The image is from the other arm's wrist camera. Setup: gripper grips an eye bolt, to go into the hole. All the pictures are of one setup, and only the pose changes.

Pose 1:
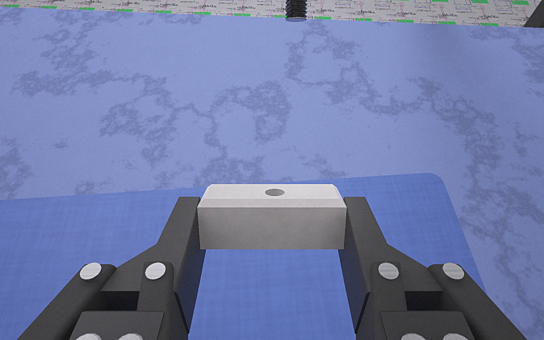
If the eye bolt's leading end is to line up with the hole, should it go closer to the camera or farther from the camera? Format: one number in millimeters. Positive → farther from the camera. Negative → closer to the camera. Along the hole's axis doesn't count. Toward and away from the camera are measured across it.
-1

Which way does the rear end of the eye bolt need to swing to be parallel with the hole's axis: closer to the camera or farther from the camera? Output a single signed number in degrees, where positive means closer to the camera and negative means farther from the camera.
+3.0

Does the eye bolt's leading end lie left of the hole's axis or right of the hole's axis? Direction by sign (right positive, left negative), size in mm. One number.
+6
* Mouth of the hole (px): (274, 192)
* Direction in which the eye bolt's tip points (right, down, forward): [0.00, 0.96, 0.26]
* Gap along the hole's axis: 49 mm

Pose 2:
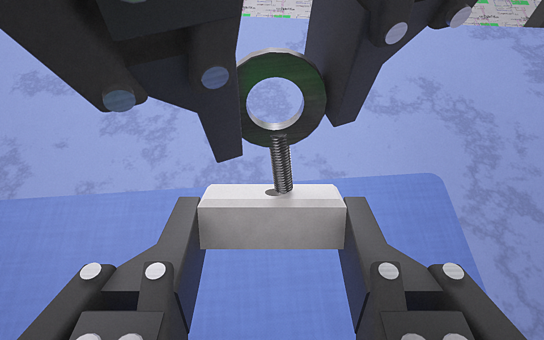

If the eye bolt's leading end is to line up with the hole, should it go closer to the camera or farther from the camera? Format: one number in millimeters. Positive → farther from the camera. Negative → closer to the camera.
-1

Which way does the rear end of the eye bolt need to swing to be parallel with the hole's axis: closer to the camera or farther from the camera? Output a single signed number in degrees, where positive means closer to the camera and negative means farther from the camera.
-20.2

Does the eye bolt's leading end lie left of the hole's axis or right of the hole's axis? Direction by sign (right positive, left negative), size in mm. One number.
+3
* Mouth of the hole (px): (274, 192)
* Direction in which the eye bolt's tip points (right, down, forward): [0.10, 0.78, 0.62]
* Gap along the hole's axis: 1 mm

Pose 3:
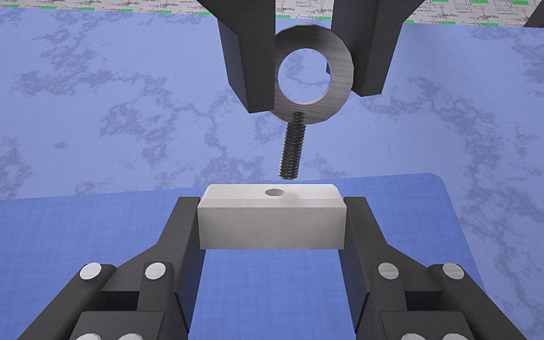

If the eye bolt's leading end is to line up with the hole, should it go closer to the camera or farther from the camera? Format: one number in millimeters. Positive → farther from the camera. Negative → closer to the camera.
0

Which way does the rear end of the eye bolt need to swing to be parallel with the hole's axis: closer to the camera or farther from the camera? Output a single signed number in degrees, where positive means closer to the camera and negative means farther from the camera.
-2.4

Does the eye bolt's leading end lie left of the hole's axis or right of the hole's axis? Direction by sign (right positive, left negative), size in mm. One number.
+4
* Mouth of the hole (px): (274, 192)
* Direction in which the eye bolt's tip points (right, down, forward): [-0.14, 0.93, 0.35]
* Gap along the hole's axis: 5 mm

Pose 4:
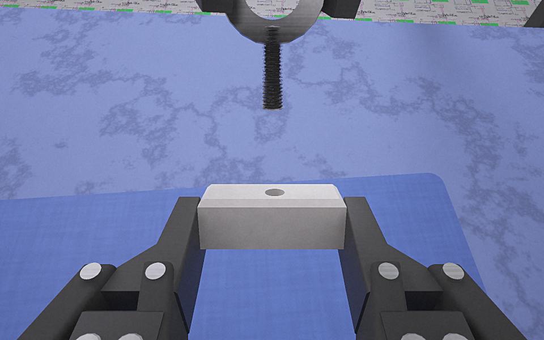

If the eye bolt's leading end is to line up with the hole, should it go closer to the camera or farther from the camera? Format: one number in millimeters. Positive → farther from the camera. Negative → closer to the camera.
+4

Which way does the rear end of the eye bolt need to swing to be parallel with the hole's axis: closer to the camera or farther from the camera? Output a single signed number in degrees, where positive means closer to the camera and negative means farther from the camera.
0.0

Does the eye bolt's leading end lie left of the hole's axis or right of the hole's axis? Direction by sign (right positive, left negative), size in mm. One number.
-1
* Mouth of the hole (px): (274, 192)
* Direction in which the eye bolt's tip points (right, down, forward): [0.00, 0.95, 0.31]
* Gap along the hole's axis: 26 mm

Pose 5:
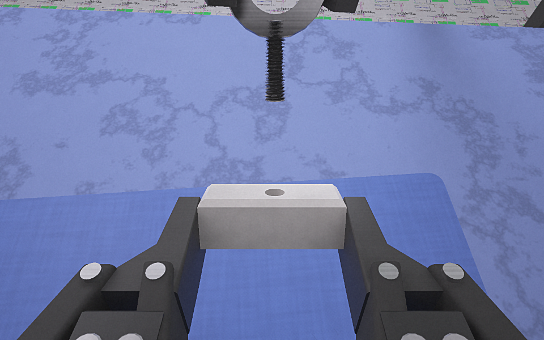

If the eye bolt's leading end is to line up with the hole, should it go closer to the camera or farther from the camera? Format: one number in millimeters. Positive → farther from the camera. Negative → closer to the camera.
0

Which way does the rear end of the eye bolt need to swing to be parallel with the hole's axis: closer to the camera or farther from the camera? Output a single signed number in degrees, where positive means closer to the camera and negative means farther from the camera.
0.0

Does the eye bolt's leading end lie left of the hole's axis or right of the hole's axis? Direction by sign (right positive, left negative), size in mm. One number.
0
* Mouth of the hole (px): (274, 192)
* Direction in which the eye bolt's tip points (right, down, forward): [0.00, 0.95, 0.31]
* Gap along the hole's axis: 28 mm

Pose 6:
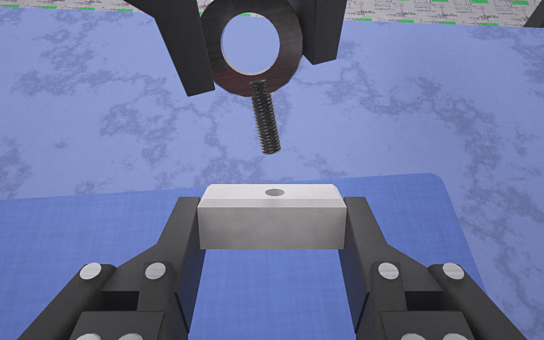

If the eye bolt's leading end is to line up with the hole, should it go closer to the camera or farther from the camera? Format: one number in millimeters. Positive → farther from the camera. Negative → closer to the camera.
+2

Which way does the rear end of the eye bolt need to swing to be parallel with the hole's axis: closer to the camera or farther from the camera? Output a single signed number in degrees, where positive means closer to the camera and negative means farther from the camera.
-8.8

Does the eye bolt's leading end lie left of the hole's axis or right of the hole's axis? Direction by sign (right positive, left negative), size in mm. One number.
-1
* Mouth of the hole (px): (274, 192)
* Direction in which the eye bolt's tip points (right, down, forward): [0.18, 0.88, 0.45]
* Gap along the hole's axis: 14 mm

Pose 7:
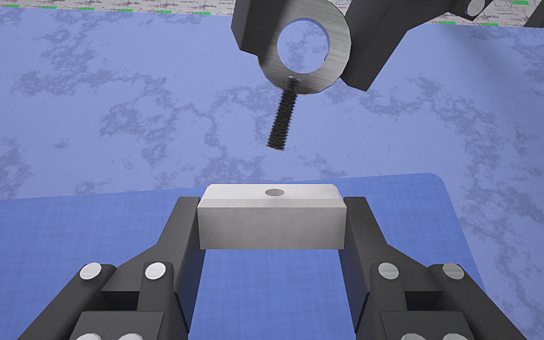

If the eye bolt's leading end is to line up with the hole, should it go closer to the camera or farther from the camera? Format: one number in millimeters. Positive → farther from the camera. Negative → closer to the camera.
0

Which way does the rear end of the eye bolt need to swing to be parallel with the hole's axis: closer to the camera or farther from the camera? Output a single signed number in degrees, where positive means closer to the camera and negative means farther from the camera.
+6.6

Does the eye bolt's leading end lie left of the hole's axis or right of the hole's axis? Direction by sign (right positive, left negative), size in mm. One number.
0
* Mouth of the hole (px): (274, 192)
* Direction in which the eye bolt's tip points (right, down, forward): [-0.27, 0.94, 0.20]
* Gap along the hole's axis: 14 mm

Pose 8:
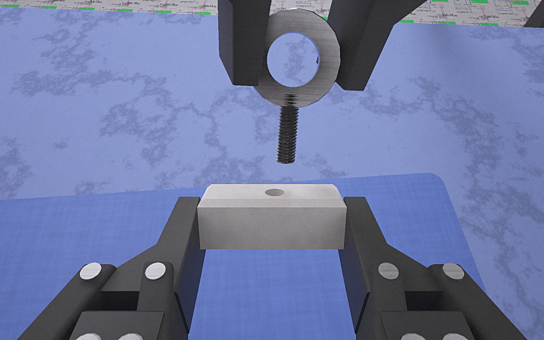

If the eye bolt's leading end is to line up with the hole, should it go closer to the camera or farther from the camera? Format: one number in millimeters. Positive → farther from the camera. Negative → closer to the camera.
-2

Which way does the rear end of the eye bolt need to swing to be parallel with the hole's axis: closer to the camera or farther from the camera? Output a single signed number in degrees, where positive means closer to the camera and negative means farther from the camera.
+1.5

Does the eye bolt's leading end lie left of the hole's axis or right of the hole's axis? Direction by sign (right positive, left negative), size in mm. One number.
+3
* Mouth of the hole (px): (274, 192)
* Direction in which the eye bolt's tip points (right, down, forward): [-0.06, 0.96, 0.29]
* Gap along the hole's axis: 9 mm
